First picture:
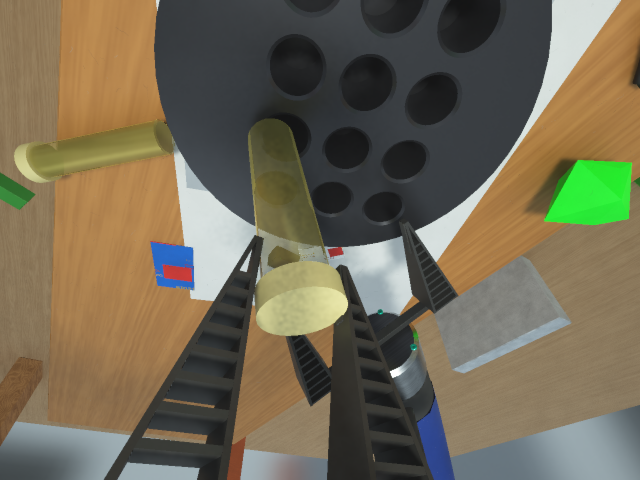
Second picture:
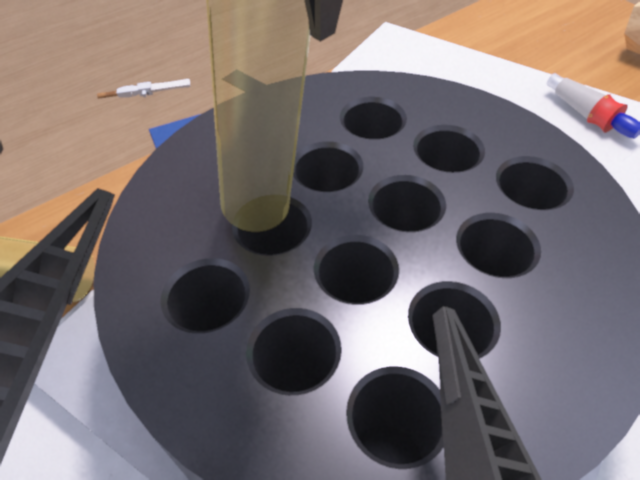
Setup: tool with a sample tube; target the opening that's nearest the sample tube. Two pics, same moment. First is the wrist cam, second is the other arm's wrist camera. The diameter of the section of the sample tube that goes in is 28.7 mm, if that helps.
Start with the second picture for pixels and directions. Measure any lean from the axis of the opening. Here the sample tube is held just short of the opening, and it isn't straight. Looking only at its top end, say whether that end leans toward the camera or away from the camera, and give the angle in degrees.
Toward the camera, 9°

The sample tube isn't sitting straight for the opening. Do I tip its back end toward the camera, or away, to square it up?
Away

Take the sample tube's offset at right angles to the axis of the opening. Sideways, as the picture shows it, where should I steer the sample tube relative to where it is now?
Further right

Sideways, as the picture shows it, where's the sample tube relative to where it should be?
Too far left

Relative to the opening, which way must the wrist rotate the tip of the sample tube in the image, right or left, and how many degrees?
Right, 7 degrees

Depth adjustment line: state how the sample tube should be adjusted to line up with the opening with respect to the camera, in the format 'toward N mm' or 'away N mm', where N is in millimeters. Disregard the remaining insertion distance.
toward 6.9 mm
